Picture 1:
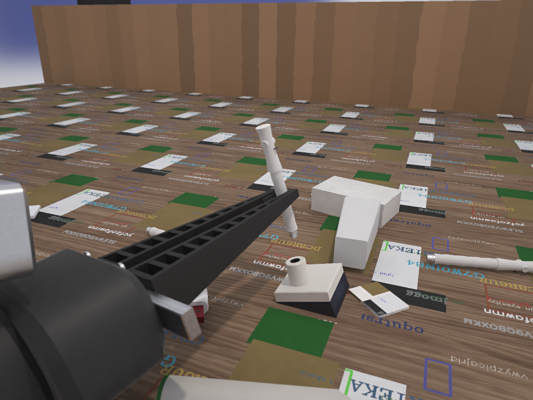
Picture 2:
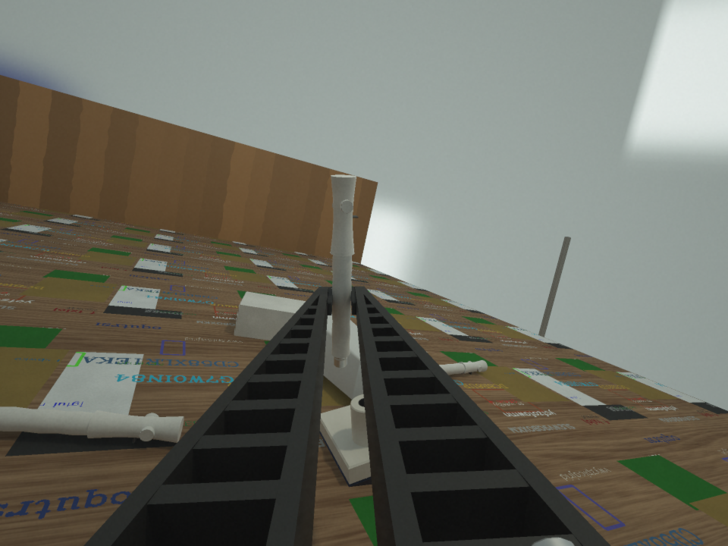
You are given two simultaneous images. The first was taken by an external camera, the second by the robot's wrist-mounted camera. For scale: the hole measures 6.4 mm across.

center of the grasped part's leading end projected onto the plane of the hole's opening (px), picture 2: [341, 385]

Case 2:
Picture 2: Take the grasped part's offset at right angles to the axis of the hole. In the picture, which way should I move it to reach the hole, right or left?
right

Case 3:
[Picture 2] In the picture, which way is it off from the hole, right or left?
left

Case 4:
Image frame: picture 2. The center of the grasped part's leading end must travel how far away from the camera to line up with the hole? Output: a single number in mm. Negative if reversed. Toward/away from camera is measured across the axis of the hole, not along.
-14.2
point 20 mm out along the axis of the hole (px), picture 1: [288, 232]
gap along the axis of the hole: 10.1 mm
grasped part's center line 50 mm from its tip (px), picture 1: [274, 168]

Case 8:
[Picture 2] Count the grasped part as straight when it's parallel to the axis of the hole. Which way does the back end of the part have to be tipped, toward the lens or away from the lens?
Away from the lens

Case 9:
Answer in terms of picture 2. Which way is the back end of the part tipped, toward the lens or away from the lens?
Toward the lens
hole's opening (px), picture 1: [295, 260]
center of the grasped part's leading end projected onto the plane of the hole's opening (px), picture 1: [297, 249]
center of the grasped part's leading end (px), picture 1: [293, 236]
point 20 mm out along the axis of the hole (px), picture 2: [364, 355]
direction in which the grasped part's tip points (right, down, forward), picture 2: [-0.04, 0.94, 0.33]
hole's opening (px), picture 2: [366, 402]

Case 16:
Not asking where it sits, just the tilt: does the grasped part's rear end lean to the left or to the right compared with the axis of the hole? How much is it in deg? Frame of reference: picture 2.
right, 3.9 degrees

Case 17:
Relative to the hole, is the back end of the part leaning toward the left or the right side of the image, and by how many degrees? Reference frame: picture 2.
Toward the right side, 3.9 degrees
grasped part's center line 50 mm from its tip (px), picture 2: [342, 251]
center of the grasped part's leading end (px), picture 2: [340, 364]

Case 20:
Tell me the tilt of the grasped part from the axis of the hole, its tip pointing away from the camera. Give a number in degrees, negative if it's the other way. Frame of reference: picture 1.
7.6

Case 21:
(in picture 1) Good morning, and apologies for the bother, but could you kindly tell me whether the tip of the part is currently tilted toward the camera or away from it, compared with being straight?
Away

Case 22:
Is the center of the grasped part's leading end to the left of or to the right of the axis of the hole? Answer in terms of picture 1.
right

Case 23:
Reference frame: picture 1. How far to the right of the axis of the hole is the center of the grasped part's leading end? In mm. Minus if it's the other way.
3.1
